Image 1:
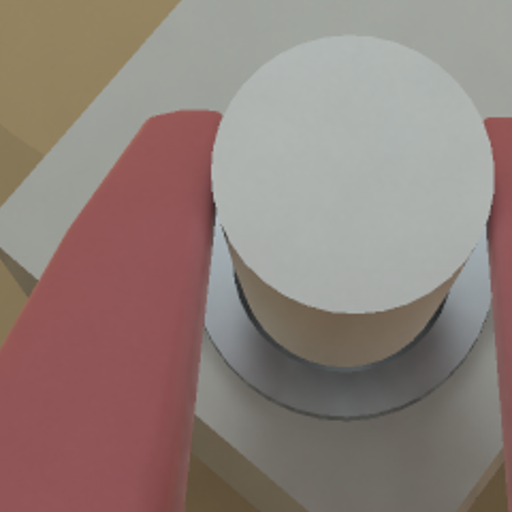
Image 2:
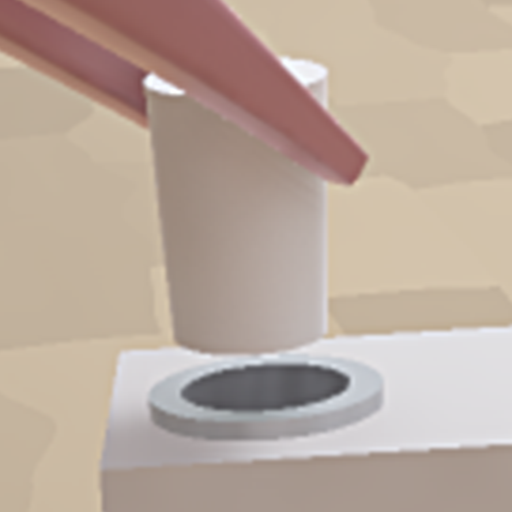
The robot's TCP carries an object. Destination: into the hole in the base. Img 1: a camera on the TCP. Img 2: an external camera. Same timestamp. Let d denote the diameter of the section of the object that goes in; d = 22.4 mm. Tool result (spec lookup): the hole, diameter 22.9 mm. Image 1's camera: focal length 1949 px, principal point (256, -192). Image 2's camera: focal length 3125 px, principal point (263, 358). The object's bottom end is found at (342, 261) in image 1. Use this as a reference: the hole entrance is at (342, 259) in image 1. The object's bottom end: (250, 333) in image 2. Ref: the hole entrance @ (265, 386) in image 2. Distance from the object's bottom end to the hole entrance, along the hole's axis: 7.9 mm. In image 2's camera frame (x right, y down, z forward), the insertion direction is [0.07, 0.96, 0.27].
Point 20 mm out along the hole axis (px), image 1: (342, 212)
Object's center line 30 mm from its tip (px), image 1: (350, 184)
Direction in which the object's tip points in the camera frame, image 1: [0.02, 0.43, 0.90]
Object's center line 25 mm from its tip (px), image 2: (239, 150)
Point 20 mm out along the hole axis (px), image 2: (255, 242)
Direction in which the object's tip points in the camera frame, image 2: [0.05, 0.96, 0.29]
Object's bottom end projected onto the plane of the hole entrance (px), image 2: (254, 390)
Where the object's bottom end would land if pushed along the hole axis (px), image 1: (342, 278)
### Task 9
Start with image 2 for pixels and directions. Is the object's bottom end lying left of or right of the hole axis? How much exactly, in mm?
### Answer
Left, 1.6 mm
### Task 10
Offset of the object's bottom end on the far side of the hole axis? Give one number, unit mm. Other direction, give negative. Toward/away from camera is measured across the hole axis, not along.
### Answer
-1.2
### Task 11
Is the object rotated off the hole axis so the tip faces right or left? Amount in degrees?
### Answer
Left, 0.8°
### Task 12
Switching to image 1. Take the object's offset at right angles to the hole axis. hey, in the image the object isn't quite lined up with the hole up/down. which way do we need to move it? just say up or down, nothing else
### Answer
up
